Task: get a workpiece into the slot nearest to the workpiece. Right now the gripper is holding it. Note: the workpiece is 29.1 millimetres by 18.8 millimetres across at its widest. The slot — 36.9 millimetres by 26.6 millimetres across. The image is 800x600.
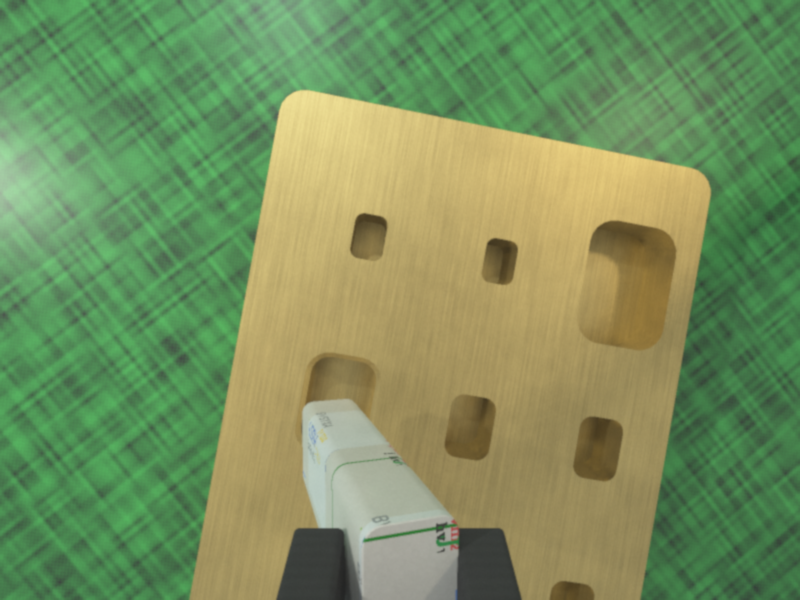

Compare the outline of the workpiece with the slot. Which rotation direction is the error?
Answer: Counterclockwise

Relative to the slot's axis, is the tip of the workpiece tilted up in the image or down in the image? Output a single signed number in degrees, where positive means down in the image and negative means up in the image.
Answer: -3

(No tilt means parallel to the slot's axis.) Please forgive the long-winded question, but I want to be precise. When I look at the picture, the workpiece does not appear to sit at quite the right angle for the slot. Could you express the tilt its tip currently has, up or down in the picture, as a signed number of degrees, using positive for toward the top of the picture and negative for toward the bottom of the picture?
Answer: +3°

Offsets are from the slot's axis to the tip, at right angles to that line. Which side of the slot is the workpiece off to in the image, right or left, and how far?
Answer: Left, 1.2 mm

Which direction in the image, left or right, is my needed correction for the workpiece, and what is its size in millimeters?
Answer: Right, 1.2 mm
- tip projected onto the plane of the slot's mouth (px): (335, 422)
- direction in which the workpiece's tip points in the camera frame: [-0.31, -0.05, 0.95]
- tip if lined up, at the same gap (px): (333, 422)

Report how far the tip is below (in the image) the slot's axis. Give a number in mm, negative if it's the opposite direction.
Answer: +6.7

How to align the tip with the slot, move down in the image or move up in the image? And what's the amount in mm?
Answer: up, 6.7 mm
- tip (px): (329, 441)

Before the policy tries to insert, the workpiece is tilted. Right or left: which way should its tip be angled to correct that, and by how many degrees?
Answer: Right, 15 degrees

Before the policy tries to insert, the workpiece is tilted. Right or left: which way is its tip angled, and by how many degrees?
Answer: Left, 15 degrees
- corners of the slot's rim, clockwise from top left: (313, 354), (379, 365), (362, 456), (297, 445)
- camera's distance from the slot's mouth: 20.6 cm
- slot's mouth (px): (338, 405)
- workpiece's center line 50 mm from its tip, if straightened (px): (313, 500)
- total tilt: 15°
